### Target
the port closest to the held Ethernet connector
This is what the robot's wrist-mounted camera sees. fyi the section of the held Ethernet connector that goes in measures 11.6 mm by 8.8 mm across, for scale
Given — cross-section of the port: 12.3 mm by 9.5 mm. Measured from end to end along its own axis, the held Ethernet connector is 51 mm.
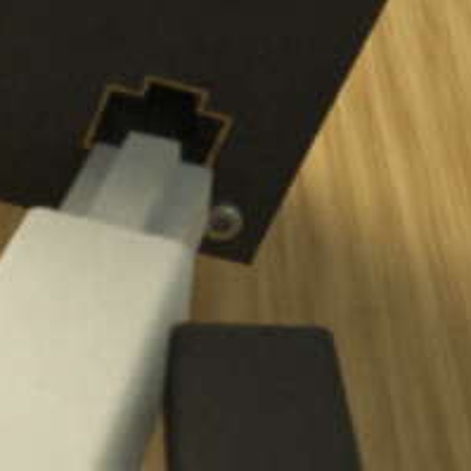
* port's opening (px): (157, 131)
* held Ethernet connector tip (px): (152, 182)
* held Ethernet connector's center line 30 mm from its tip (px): (50, 398)
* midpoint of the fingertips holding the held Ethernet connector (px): (33, 361)
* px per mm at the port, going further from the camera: 7.9
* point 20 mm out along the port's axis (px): (168, 275)
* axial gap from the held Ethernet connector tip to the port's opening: 4.4 mm
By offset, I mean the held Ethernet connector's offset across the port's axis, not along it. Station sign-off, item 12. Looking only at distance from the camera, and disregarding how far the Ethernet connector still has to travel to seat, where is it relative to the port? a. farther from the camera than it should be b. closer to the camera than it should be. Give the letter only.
a
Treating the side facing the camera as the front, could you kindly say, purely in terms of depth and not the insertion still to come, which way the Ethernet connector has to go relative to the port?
Toward the front
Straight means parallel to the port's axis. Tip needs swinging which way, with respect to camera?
Toward the camera.
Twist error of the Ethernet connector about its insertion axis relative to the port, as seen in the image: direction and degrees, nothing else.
counterclockwise 16°
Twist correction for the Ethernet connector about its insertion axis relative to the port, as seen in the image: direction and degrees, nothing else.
clockwise 16°
